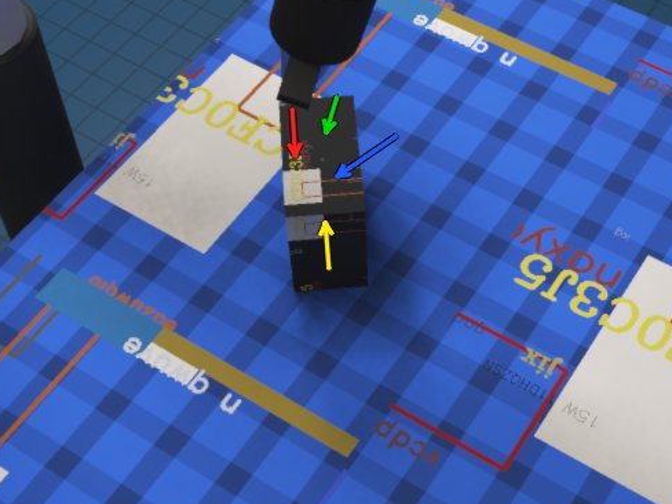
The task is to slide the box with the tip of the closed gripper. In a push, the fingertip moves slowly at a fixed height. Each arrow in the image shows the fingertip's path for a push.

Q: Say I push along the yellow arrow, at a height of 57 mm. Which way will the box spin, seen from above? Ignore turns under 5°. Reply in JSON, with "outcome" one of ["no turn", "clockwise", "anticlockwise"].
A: {"outcome": "no turn"}

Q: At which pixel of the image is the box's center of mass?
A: (323, 194)

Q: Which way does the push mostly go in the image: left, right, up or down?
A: up
